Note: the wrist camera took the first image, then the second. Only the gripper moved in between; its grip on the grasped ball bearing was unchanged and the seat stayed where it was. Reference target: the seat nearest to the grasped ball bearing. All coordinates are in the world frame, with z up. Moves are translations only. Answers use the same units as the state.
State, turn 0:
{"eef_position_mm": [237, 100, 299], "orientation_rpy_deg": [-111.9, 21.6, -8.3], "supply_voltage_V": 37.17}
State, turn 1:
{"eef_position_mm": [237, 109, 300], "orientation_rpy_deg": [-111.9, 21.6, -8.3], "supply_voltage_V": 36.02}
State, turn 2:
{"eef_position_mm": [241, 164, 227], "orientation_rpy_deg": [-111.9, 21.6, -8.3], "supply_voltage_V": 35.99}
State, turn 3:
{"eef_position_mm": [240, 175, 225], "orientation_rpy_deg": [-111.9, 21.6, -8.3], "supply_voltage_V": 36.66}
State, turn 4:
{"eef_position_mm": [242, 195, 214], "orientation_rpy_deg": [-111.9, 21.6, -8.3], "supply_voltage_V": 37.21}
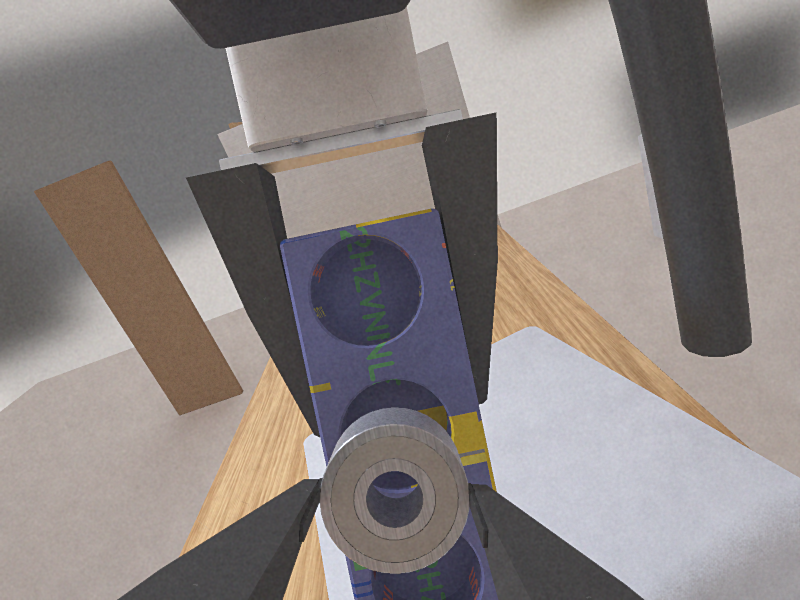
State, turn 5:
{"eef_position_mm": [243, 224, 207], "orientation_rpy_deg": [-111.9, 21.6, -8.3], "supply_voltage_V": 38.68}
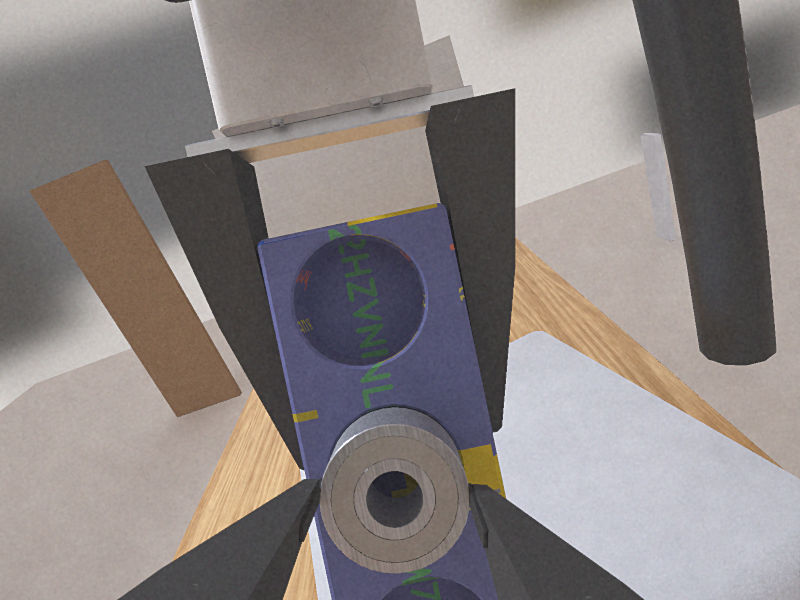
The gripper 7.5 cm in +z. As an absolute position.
[243, 224, 282]
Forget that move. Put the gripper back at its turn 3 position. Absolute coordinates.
[240, 175, 225]
